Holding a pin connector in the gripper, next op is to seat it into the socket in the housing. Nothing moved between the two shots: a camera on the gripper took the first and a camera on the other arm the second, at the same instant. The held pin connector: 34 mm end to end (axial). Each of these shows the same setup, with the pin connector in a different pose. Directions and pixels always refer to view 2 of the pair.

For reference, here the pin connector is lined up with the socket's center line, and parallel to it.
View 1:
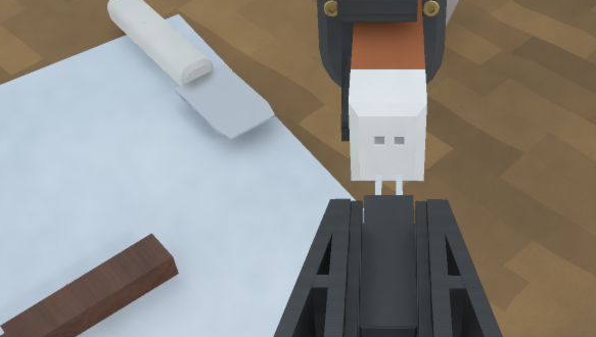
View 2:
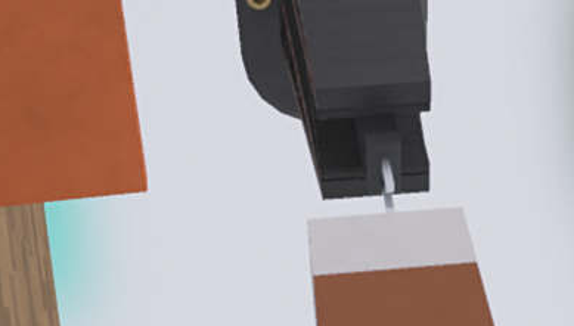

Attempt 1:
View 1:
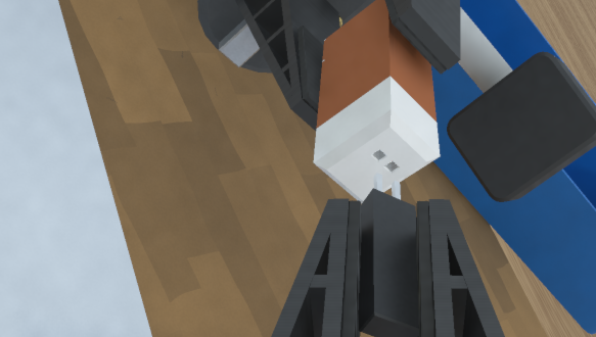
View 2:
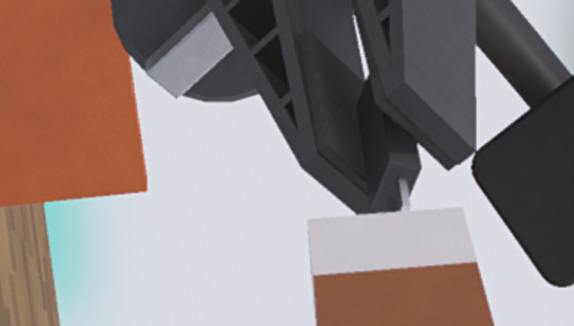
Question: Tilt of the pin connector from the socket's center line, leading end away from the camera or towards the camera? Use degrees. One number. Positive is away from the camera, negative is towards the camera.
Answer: -2
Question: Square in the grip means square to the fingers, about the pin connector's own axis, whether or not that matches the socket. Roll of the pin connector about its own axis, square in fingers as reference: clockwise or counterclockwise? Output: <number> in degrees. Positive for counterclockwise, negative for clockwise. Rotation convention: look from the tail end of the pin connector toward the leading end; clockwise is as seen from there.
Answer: -30
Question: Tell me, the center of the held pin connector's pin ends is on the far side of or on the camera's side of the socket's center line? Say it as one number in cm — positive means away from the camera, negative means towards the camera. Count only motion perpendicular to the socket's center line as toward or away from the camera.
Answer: 0.11
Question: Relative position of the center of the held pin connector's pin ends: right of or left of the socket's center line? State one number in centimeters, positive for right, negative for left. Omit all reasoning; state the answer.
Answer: 0.09
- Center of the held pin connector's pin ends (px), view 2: x=401, y=219
